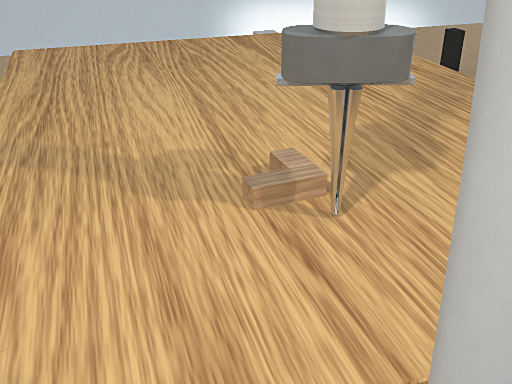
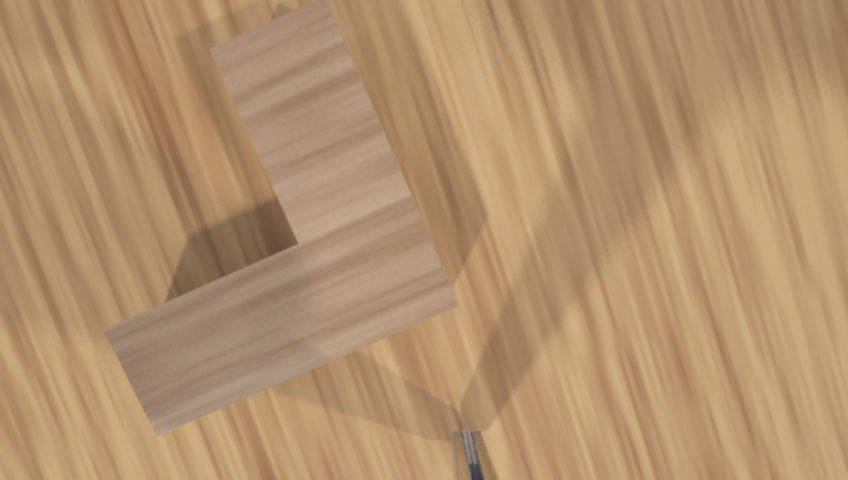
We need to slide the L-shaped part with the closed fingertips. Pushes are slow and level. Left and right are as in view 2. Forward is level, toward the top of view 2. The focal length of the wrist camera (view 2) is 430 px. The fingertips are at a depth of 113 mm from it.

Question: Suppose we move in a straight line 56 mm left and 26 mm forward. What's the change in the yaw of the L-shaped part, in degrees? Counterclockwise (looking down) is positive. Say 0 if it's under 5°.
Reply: -19
